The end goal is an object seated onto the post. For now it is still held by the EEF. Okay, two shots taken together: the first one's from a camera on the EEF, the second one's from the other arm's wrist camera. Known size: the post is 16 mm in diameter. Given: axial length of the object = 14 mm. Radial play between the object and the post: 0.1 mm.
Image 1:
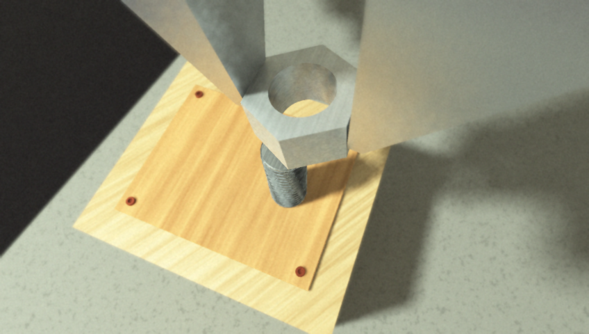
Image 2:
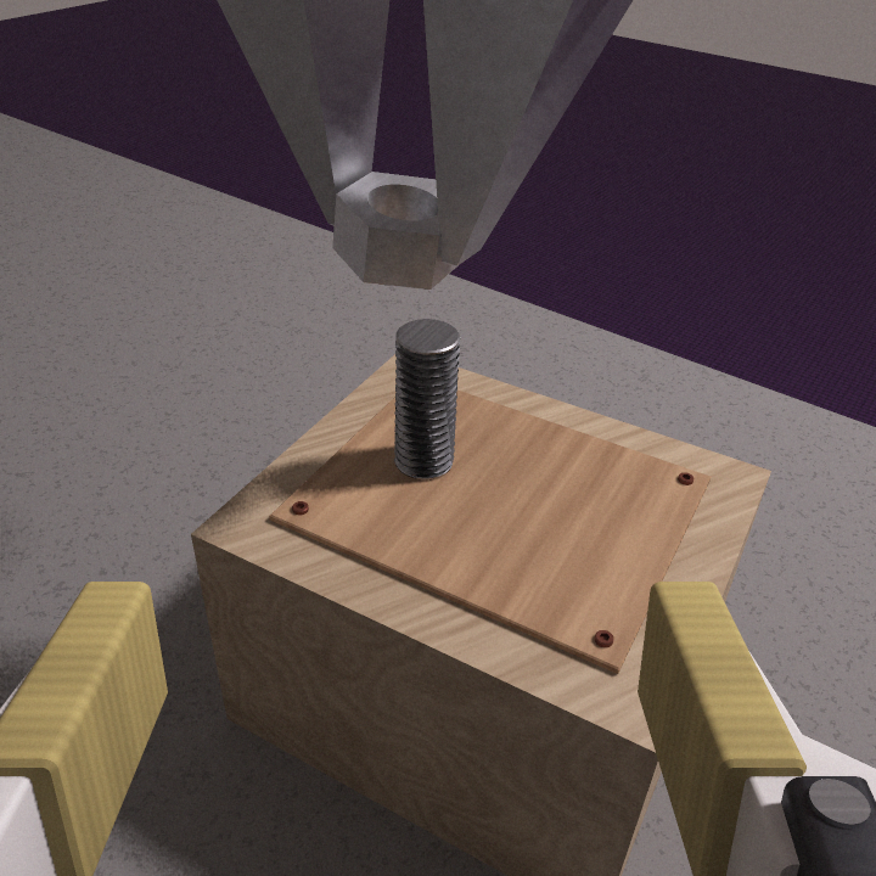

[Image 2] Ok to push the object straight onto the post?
No. Tilt the object's top 6° left and 4° away from the camera, pivoting on its leading end. Move the object 7.5 mm right and 3.1 mm towards the camera. Then slide it straight on.
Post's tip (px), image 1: (283, 149)
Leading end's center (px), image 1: (308, 123)
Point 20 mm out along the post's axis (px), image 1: (279, 114)
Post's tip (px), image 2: (428, 334)
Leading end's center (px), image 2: (397, 256)
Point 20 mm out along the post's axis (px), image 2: (430, 257)
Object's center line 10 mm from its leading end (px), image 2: (402, 216)
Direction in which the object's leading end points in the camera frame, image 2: [-0.14, 0.73, 0.66]
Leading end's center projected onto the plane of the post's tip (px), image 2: (397, 326)
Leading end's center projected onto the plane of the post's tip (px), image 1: (307, 154)
